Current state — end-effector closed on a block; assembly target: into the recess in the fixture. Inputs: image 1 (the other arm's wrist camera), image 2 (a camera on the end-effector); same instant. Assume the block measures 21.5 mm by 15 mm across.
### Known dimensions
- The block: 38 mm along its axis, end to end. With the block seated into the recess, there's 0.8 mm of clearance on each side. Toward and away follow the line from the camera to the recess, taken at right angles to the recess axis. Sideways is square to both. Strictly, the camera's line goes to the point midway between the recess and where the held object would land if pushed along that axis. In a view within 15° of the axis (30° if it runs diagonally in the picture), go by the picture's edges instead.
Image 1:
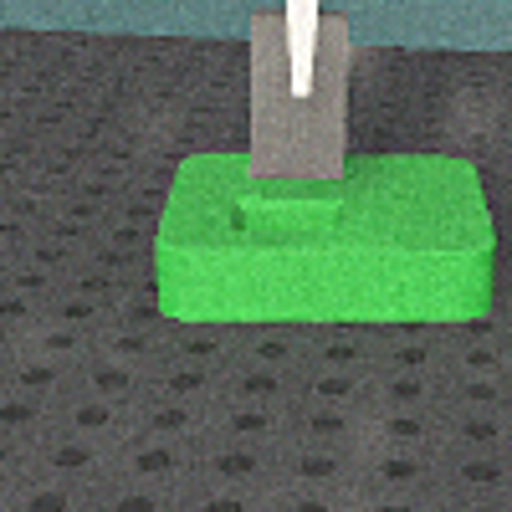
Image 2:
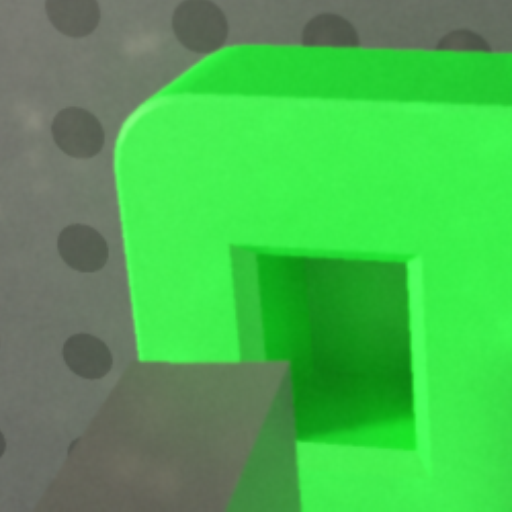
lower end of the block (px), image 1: (297, 172)
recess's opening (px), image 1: (288, 213)
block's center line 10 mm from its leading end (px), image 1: (298, 130)
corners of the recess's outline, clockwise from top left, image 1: (242, 201), (336, 202), (336, 227), (238, 226)
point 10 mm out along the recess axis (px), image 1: (289, 175)
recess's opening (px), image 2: (332, 364)
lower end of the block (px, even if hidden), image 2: (222, 455)
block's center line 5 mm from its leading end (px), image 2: (206, 489)
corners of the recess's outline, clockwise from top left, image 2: (248, 262), (402, 271), (412, 462), (266, 450)
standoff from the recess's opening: 1.34 cm
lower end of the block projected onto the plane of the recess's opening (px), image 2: (272, 377)
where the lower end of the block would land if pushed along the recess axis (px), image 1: (296, 224)
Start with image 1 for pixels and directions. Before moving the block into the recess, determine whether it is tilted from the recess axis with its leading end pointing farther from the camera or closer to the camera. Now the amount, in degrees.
6.3 degrees closer
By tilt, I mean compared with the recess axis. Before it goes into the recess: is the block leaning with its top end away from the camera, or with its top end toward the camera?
away
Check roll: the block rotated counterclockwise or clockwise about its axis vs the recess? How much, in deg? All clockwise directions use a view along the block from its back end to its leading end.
0.0 degrees
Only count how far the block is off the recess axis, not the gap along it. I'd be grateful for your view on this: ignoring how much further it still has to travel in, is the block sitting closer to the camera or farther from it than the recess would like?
closer
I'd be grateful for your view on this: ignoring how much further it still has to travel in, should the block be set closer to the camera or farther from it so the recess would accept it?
farther
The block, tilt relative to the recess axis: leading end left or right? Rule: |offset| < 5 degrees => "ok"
ok
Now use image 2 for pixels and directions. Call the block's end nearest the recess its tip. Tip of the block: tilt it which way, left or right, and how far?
5.5° to the right
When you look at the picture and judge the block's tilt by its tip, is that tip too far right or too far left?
The tip is too far left.
